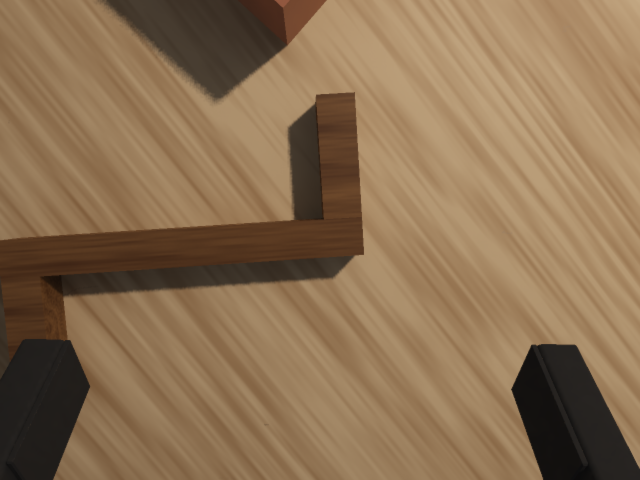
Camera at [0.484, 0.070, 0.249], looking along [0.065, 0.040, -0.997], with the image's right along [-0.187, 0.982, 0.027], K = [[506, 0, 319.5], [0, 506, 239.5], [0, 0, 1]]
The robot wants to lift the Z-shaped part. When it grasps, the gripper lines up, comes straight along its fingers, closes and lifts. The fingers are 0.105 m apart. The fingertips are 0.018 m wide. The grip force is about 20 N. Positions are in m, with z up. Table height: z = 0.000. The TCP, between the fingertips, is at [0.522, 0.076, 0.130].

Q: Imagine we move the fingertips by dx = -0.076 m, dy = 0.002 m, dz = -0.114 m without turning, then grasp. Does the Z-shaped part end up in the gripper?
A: Yes.
